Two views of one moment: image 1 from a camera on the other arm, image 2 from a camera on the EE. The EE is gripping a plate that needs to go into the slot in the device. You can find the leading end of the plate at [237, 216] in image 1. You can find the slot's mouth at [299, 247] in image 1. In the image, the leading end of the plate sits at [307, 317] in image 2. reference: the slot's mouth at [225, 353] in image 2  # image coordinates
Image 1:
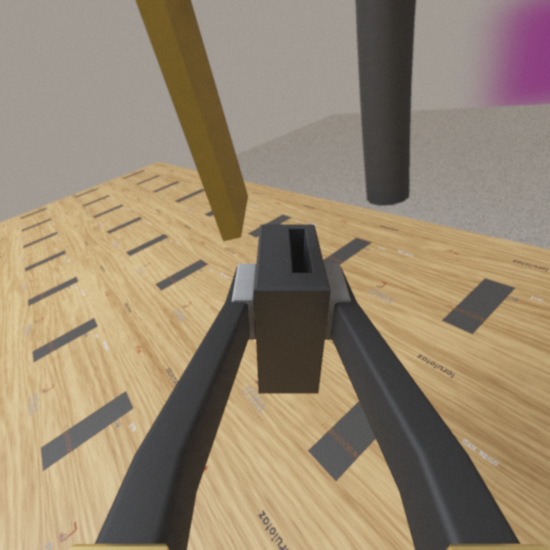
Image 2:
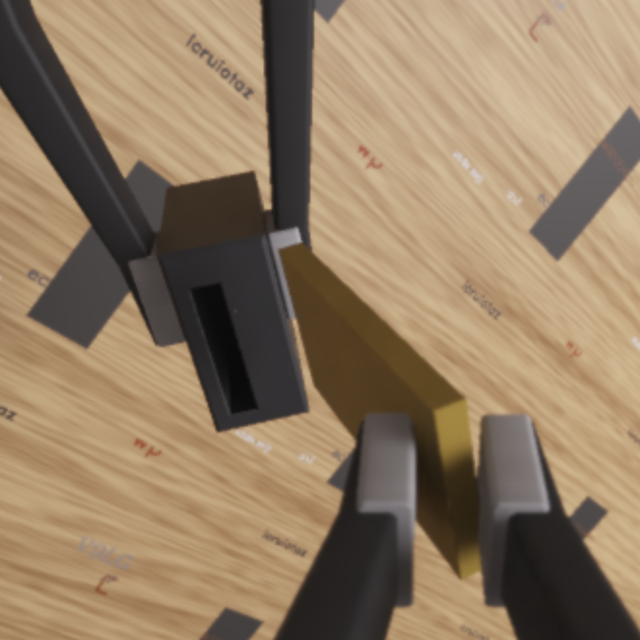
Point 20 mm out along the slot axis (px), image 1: [301, 201]
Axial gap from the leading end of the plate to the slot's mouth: 20 mm
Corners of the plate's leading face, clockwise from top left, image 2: [277, 249], [301, 241], [334, 377], [313, 385]

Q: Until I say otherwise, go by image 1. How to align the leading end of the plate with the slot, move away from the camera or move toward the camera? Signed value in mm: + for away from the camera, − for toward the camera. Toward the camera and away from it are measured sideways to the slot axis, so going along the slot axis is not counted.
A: +14

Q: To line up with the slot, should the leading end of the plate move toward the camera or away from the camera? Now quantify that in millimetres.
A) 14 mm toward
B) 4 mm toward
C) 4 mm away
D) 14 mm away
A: D

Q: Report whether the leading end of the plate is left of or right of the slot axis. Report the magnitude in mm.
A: Left, 23 mm

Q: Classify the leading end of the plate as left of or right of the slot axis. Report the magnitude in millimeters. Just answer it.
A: Left, 23 mm

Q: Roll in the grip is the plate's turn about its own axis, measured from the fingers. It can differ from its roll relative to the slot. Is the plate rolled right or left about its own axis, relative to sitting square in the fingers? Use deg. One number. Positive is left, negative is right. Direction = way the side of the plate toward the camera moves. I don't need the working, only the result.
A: -10
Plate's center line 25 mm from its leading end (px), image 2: [345, 360]
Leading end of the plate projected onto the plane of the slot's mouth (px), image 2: [300, 284]
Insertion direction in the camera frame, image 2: [-0.21, -0.55, 0.81]
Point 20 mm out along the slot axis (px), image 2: [226, 390]

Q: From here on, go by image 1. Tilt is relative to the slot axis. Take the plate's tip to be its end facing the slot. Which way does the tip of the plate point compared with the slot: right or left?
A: Right
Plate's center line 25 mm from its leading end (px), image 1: [213, 141]
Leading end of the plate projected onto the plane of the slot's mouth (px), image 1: [240, 265]

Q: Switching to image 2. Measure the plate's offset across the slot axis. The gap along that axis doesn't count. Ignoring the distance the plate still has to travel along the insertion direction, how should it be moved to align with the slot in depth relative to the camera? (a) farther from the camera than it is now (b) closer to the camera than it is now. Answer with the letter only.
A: a

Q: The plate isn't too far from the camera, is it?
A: No, it isn't.
